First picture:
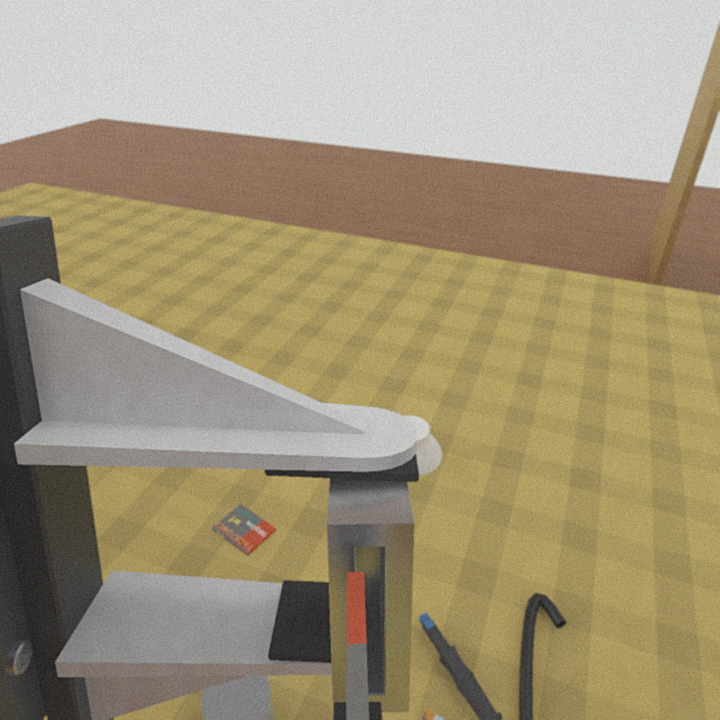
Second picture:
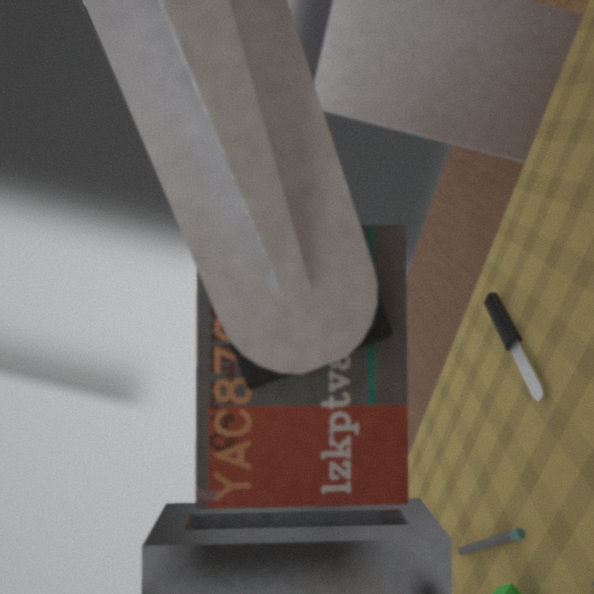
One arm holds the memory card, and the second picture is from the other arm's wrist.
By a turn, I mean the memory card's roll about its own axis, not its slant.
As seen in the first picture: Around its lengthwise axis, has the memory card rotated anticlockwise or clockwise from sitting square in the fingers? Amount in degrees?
0°
